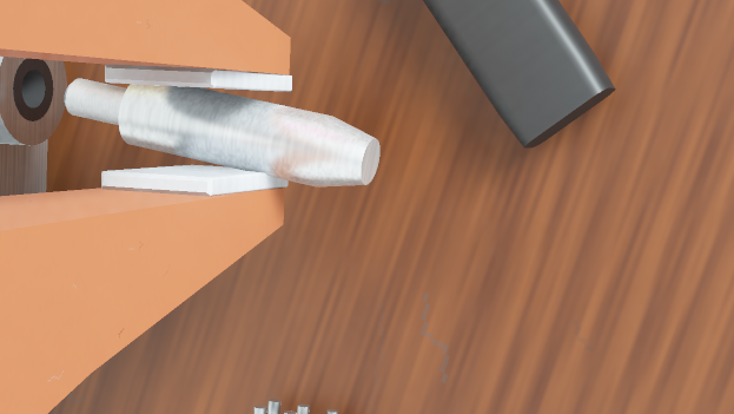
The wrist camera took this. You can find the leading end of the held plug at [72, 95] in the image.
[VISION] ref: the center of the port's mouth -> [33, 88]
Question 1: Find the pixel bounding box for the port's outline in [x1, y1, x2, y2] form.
[21, 69, 45, 107]
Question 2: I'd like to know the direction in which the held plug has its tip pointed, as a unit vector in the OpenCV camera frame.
[-0.95, -0.21, 0.23]
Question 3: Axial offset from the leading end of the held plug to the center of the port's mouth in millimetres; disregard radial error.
7 mm
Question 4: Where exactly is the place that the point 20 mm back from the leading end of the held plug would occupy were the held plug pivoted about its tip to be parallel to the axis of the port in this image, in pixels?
[195, 101]
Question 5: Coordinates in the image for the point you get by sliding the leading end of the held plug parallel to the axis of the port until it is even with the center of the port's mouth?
[31, 93]
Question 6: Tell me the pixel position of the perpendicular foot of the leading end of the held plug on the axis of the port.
[73, 90]
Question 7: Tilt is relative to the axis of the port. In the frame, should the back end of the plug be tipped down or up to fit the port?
up
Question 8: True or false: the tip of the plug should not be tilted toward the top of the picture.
True
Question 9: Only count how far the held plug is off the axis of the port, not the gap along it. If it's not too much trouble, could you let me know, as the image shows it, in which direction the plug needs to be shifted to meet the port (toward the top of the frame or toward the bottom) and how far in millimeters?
Toward the top of the frame, 1 mm
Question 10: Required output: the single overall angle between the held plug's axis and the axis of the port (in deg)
9
